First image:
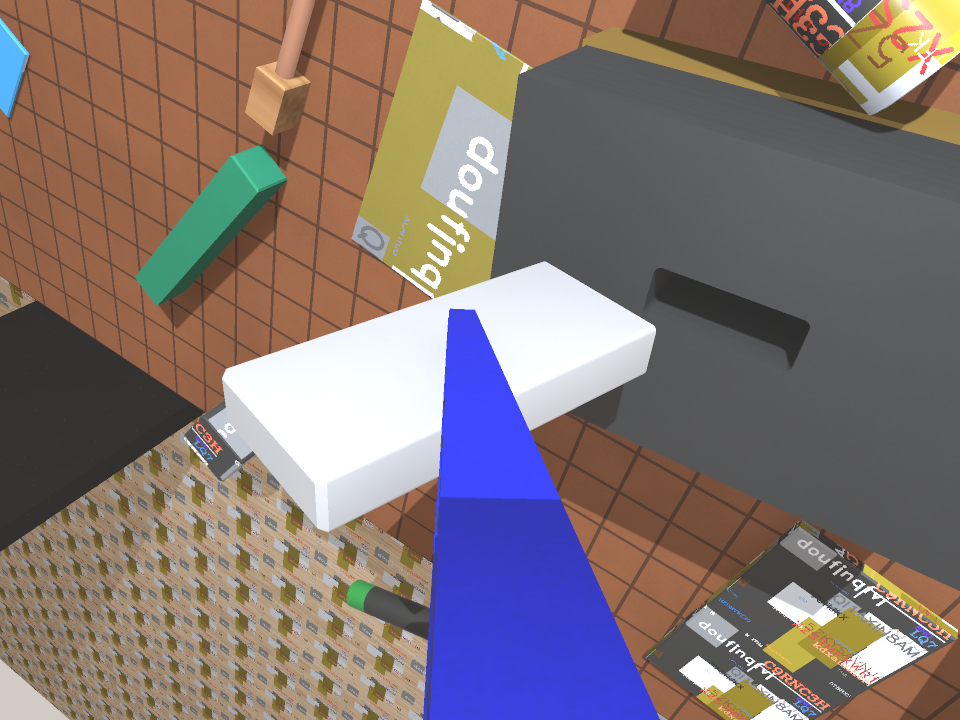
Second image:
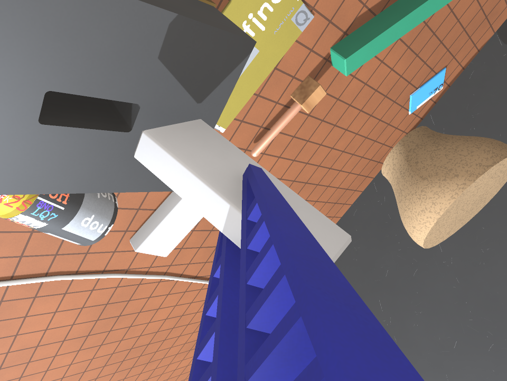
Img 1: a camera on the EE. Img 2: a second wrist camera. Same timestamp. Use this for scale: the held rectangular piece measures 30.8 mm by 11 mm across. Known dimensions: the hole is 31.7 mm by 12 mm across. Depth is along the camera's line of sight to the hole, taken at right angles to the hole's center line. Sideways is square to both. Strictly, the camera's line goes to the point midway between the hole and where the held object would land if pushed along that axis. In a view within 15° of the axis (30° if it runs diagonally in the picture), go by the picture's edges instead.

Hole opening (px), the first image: (722, 318)
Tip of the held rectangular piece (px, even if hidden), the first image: (595, 313)
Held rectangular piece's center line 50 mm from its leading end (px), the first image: (388, 399)
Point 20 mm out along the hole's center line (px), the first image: (691, 366)
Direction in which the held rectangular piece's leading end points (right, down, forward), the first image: [0.76, -0.32, 0.56]
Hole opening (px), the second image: (92, 113)
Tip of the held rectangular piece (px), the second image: (167, 135)
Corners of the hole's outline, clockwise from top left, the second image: (45, 90), (141, 104), (130, 132), (37, 124)
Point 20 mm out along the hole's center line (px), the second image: (115, 149)
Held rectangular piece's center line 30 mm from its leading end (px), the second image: (230, 186)
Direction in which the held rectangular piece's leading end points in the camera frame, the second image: [-0.75, -0.61, 0.25]
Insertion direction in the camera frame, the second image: [-0.55, -0.65, 0.52]
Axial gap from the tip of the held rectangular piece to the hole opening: 12.3 mm
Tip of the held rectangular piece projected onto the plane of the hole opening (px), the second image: (153, 115)
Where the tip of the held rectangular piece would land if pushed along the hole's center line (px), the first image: (618, 288)
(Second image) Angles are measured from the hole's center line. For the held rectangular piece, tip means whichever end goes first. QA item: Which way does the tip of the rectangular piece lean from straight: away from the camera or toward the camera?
The tip leans 15° toward the camera.
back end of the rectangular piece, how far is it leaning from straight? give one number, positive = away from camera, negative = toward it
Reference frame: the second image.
+15°
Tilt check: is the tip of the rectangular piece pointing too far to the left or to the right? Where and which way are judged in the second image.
left
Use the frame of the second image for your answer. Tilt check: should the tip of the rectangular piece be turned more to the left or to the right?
right
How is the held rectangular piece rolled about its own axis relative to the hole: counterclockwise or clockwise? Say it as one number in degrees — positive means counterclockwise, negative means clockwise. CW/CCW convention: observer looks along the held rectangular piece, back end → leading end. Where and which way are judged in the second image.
3
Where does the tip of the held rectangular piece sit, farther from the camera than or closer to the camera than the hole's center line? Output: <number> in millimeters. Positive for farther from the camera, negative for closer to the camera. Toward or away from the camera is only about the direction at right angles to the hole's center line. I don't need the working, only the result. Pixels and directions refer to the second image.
14.6
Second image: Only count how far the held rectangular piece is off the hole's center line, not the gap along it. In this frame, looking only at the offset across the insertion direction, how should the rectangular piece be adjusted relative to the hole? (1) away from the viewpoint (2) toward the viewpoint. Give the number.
2
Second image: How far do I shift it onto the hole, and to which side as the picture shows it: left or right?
16.7 mm to the left
